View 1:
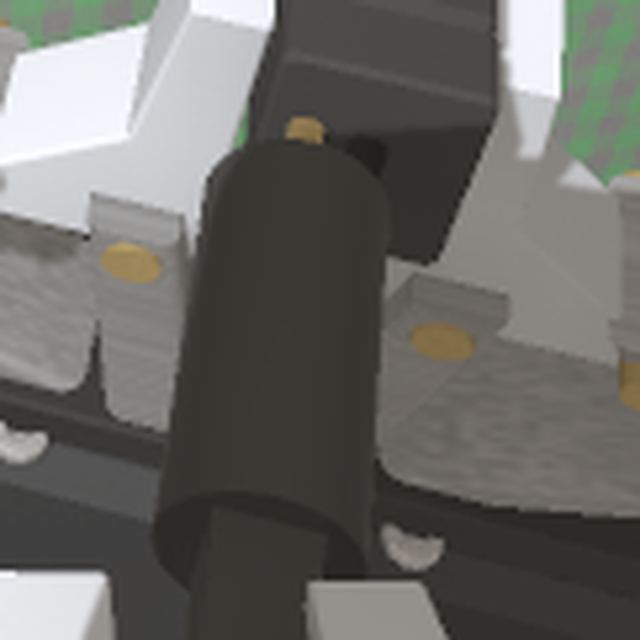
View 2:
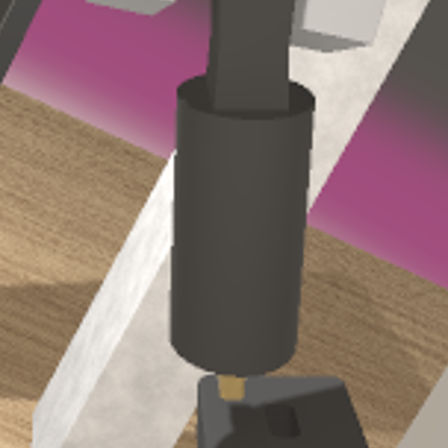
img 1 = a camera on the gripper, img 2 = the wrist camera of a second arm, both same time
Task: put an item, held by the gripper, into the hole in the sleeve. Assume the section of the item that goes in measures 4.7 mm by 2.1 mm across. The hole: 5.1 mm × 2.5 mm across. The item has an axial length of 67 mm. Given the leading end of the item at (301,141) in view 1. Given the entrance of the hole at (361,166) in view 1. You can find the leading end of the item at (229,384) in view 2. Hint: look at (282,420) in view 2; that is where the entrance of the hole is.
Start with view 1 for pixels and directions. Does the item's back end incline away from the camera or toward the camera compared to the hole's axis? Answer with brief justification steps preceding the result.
If it were straight, the item would be seen about 47° from end-on
It's seen about 51° from end-on
Its back end leans 51 - 47 = 4° away from the camera, so its tip points toward the camera
=> Away
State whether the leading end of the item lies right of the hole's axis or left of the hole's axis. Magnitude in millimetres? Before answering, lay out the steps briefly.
Tip at (301,141), hole at (361,166)
Gap along the axis ≈ 1.7 mm
Pushed straight in, it lands at (303,120)
Its miss has a component of 61.3 px left
Scale that way ≈ 16.83 px/mm
Offset = 61.3 / 16.83 = 3.6 mm
=> Left, 3.6 mm
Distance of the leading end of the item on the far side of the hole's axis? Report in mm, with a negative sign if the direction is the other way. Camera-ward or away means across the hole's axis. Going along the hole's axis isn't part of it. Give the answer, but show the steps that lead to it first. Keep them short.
View 1: tip at (301,141), hole at (361,166)
View 2: tip at (229,384), hole at (282,420)
Let g be the gap along the axis, d the offset away from view 1's camera, and s the offset to the right in view 1
s ≈ -3.6 mm
In view 1 it looks -1.1 mm out along the axis: 0.73 g + 0.68 d + 0.01 s = -1.1
In view 2 it looks 2.5 mm out along the axis: 0.86 g - 0.48 d + 0.17 s = 2.5
Solving: g = 1.7 mm, d = -3.4 mm
=> -3.4
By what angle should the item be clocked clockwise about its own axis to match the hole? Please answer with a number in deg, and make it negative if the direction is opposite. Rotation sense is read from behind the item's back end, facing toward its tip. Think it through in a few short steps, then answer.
Across its tip, its midline runs from (284,137) to (319,145)
Matched to the hole, that would run from (284,137) to (318,145)
So it's rolled about 1° counterclockwise
=> 1
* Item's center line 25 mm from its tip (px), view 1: (259,538)
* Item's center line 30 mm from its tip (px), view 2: (248,43)
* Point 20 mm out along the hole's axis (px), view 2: (295,190)
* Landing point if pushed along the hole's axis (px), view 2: (229,402)
